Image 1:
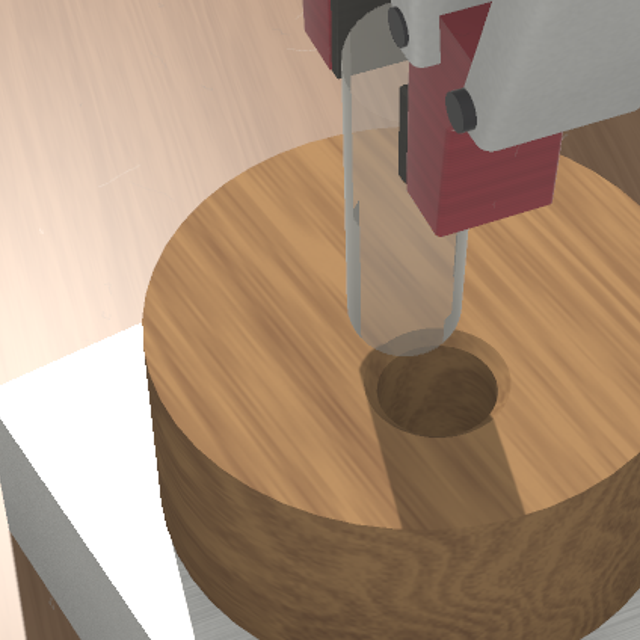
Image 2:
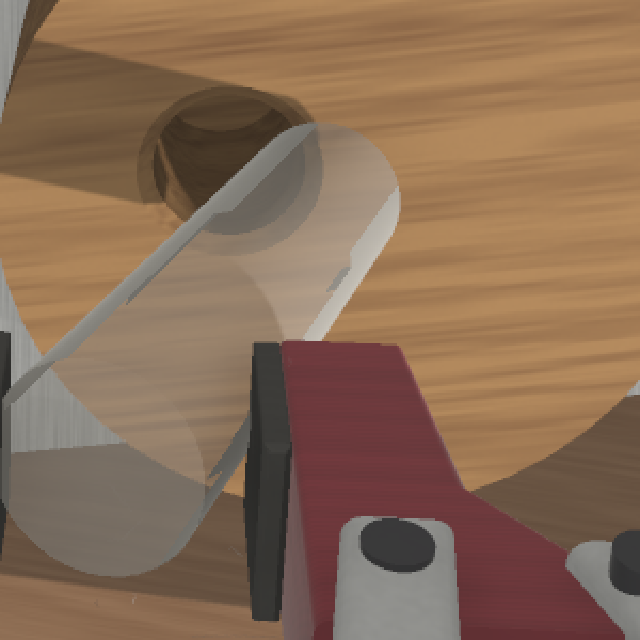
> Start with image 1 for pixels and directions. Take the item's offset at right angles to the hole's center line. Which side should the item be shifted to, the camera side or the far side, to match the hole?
The camera side, 9 mm.
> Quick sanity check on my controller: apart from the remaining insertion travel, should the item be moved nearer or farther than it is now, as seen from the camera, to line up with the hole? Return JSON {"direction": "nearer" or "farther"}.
{"direction": "nearer"}
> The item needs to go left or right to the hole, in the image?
Right
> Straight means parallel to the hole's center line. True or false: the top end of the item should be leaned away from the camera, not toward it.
True
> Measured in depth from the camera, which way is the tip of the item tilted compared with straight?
Away from the camera
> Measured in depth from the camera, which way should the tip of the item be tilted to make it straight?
Toward the camera
